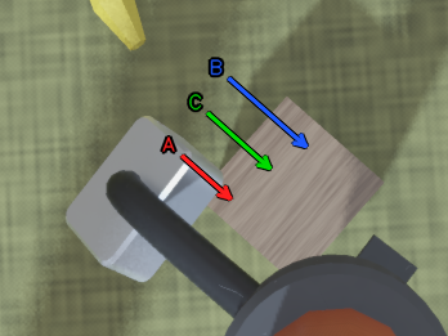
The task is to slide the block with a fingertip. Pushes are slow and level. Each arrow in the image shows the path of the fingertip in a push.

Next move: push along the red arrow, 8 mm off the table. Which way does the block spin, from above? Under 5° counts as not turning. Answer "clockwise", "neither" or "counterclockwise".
counterclockwise
